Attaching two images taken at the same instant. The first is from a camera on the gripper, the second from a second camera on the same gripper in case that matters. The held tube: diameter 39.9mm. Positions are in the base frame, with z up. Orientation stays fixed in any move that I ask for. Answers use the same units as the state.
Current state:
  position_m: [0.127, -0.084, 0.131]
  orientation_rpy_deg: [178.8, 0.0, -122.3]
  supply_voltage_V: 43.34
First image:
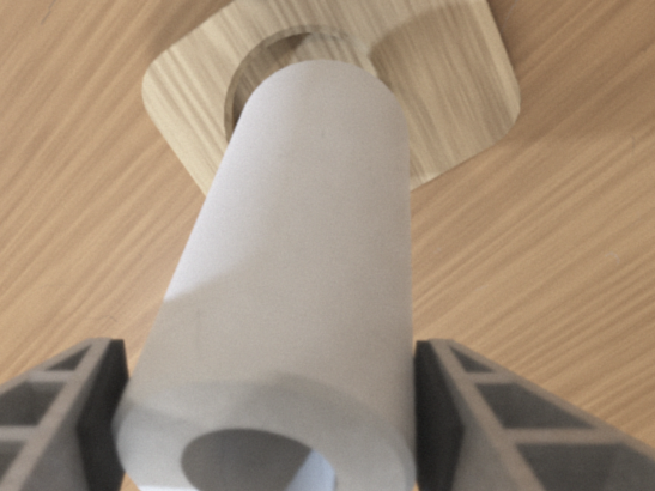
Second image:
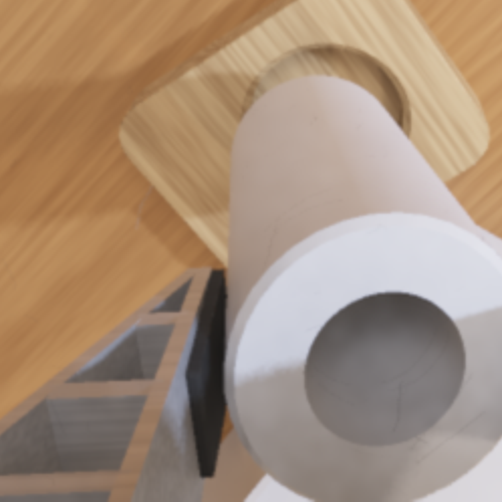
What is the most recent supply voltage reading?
43.34 V
